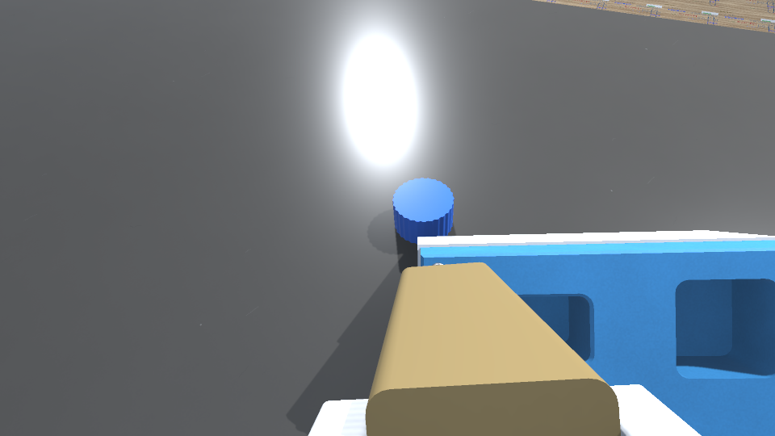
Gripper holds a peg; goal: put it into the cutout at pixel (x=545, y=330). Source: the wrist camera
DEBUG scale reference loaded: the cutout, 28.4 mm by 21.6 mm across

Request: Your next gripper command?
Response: Roll the peg 3 deg clockwise, as seen from its back end. Move the peg 0.0317 m right and 0.0114 m down in the image. Then push it straight in.
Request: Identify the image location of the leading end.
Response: [447, 297]
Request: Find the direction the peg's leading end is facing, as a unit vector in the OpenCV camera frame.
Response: [0.07, -0.04, 1.00]
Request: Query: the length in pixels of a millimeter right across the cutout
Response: 3.2
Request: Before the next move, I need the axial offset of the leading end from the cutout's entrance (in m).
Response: 0.0059 m
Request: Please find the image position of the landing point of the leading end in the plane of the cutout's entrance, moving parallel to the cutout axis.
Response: [445, 294]
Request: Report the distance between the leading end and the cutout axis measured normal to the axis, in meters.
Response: 0.0337 m
